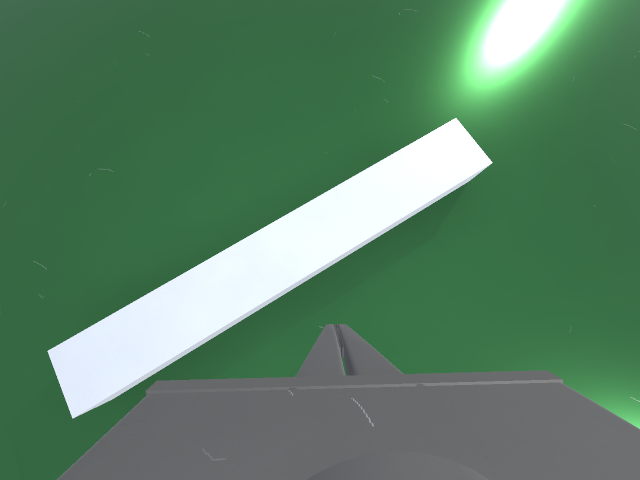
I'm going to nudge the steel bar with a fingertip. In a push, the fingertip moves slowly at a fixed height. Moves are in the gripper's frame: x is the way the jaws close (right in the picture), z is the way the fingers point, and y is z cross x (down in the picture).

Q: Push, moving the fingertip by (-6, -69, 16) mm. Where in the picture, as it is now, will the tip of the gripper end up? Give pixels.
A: (322, 208)

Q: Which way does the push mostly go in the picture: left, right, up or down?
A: up

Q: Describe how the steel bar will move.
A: It slides, and turns counterclockwise by about 15° (seen from above).
